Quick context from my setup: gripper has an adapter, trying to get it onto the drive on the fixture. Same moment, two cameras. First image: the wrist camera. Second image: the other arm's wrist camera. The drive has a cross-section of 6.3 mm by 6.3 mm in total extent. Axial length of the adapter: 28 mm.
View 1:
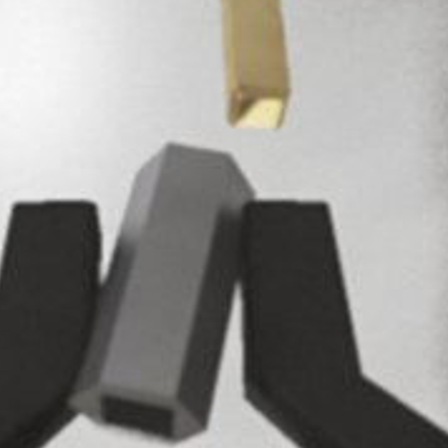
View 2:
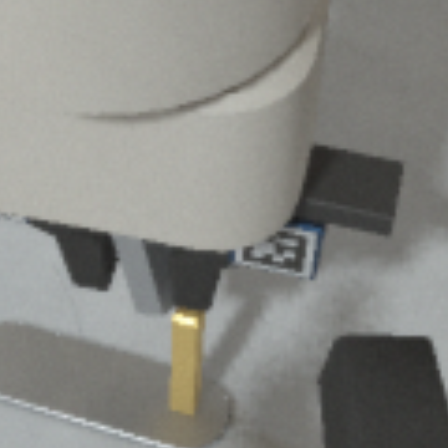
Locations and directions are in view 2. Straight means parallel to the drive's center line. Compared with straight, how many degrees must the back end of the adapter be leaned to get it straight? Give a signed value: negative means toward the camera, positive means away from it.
-4°
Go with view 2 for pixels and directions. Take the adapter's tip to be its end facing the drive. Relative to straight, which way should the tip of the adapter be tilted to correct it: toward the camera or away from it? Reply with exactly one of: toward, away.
away
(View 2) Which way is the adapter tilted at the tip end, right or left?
Right
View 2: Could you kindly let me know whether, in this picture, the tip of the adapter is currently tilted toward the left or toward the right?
The tip is tilted toward the right.
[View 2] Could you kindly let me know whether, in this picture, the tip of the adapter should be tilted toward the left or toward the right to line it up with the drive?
The tip should be tilted toward the left.
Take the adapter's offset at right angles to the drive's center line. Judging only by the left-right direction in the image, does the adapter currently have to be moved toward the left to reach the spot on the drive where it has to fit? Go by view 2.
No
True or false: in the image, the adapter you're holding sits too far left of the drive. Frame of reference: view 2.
True
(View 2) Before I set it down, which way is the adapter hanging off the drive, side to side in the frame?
Left
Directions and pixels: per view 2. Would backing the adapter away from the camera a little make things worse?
No
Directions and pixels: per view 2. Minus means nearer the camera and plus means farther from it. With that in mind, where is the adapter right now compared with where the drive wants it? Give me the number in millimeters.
-1.8 mm
